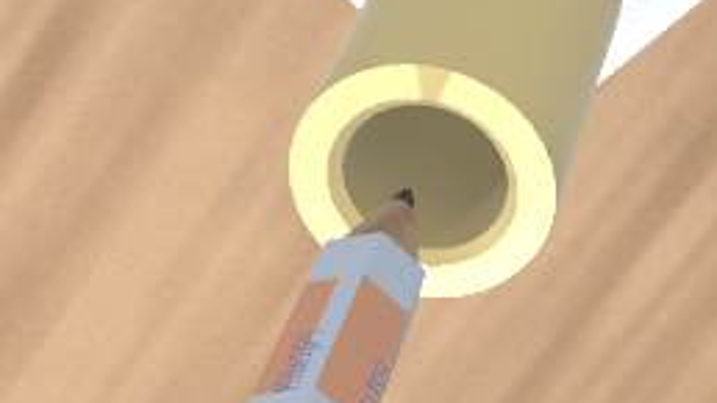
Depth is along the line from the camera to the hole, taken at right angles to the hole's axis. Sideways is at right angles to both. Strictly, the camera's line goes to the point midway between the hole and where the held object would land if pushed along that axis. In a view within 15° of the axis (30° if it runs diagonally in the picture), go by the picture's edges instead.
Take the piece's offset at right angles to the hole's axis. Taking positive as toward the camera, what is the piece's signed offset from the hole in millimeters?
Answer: +1.4 mm
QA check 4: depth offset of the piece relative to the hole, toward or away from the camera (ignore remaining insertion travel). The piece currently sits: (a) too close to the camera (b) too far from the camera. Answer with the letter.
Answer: a
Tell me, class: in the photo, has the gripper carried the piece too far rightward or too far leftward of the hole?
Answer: It has carried it too far leftward.
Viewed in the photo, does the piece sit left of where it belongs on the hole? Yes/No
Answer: Yes
